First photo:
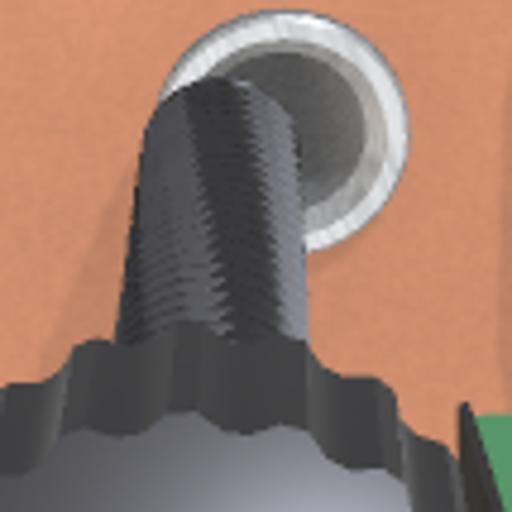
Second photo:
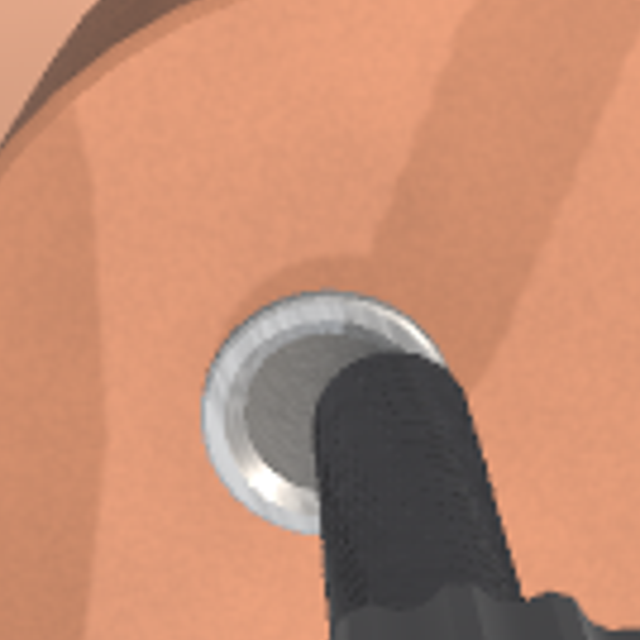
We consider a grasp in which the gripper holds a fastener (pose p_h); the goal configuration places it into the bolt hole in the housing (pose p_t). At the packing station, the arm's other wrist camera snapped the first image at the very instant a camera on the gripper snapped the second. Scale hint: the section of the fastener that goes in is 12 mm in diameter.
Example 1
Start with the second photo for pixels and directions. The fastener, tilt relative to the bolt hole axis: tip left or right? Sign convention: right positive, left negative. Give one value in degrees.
-3.6
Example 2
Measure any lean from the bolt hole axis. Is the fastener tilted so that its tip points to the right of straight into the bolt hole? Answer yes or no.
no
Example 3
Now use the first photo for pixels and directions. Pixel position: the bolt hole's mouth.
(282, 139)
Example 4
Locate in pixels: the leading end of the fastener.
(220, 149)
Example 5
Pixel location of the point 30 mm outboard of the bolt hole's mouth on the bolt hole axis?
(316, 306)
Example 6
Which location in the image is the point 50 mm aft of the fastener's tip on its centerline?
(204, 483)
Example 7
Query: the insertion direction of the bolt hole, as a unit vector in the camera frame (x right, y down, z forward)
[-0.04, -0.30, 0.95]
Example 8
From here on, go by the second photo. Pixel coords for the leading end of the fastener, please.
(391, 424)
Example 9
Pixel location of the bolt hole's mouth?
(329, 420)
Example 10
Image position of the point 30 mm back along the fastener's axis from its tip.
(422, 593)
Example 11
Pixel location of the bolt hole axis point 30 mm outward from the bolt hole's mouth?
(317, 593)
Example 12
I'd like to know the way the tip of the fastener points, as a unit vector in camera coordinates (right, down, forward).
[-0.11, -0.28, 0.95]
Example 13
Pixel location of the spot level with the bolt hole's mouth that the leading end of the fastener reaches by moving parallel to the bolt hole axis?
(391, 417)
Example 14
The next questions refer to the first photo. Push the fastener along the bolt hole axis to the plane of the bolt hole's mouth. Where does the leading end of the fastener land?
(220, 142)
